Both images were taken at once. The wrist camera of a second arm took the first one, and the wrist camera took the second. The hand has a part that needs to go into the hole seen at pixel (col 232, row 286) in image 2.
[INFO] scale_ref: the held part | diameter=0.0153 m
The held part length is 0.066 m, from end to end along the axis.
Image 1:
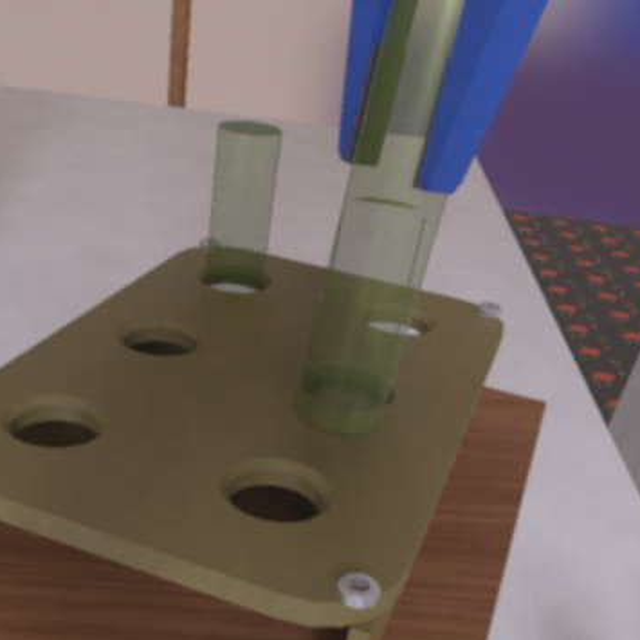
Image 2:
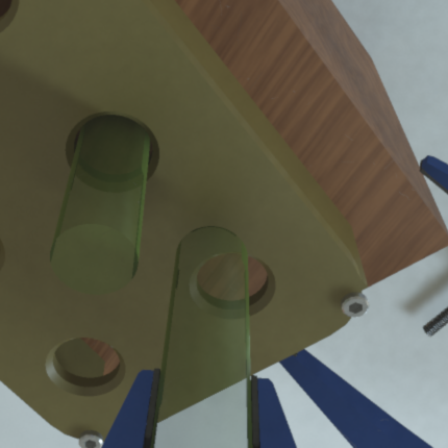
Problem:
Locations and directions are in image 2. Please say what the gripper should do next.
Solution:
Tilt the part's back end 2.2° right and 7.1° away from the camera, pivoting on its tip. Move the part 4.2 mm right and 15.0 mm away from the camera. Then guide it straight in.
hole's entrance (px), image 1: (276, 488)
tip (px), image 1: (335, 419)
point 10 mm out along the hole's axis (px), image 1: (284, 438)
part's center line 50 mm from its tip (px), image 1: (419, 107)
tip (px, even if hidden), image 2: (211, 255)
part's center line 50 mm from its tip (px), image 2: (203, 418)
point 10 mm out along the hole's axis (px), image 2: (234, 316)
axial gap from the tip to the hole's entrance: 7.7 mm
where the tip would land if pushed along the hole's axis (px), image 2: (211, 234)
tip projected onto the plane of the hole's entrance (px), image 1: (327, 456)
